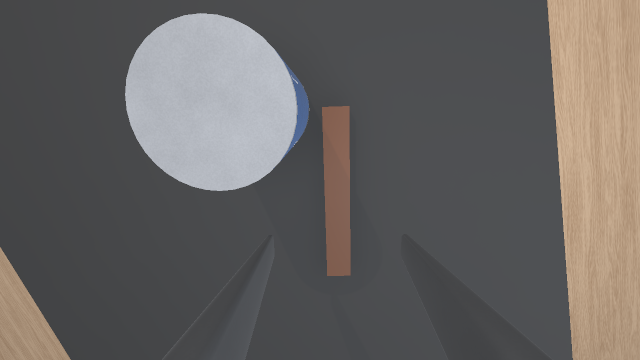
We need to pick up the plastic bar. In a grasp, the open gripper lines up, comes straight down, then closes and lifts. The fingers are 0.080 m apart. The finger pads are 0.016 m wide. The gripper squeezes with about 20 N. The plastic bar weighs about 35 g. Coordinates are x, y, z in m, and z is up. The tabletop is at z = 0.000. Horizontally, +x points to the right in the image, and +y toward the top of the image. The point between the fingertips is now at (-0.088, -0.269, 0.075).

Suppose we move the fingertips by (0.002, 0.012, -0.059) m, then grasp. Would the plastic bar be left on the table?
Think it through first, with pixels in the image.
Open fingertips: (287, 197) and (384, 197)
Their height above the table: 0.016 m
Way in: clear.
Between the pads: nothing. They close 0.003 m short of it.
Answer: Yes

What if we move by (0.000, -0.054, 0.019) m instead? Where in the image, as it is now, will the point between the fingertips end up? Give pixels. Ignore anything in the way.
(337, 339)

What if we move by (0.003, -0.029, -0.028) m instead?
(339, 261)
